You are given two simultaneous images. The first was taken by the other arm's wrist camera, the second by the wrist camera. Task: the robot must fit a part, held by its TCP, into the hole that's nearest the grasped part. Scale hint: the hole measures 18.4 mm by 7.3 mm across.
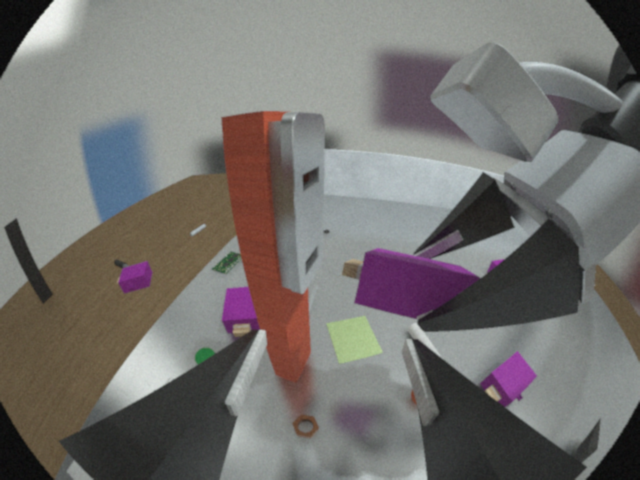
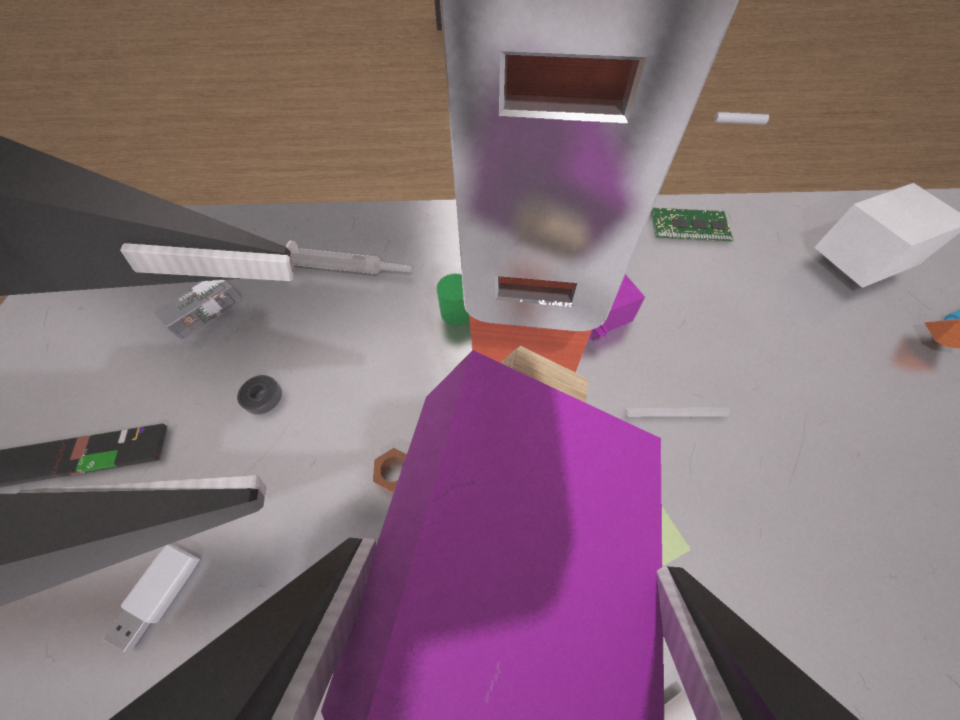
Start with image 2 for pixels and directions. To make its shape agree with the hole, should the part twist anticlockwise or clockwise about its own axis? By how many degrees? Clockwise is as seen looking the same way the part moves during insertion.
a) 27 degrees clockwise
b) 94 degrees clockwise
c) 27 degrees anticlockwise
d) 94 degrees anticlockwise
c
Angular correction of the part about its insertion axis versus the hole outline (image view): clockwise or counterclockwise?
counterclockwise
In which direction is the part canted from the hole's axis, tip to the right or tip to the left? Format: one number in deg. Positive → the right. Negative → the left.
5
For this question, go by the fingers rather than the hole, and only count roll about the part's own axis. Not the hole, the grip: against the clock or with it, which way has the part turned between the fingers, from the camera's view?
with
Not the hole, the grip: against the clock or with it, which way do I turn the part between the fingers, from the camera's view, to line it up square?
against
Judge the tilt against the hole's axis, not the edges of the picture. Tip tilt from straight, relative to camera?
2° away from the camera.
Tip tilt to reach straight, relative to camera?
2° toward the camera.
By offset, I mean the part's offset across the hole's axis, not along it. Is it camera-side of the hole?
No.
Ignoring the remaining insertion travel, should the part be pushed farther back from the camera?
No.
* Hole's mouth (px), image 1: x=312, y=259
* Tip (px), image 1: x=347, y=266
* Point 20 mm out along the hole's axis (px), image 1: x=347, y=266
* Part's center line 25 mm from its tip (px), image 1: x=391, y=277
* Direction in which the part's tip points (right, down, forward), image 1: [-0.90, -0.20, 0.38]
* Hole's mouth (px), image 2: x=535, y=291
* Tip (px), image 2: x=545, y=368
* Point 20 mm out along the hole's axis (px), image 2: x=530, y=363
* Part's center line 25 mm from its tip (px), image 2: x=527, y=479
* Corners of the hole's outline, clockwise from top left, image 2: x=497, y=278, x=577, y=284, x=571, y=305, x=497, y=298
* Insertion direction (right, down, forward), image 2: [0.13, -0.85, 0.51]
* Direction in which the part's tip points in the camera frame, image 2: [0.22, -0.82, 0.52]
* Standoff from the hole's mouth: 0.0192 m
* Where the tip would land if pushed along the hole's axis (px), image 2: x=549, y=300
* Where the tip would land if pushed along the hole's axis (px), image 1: x=314, y=259
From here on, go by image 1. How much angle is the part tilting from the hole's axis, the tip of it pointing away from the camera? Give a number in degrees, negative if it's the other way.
5
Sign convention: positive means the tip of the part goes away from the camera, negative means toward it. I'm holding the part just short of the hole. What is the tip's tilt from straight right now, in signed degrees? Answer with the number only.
5
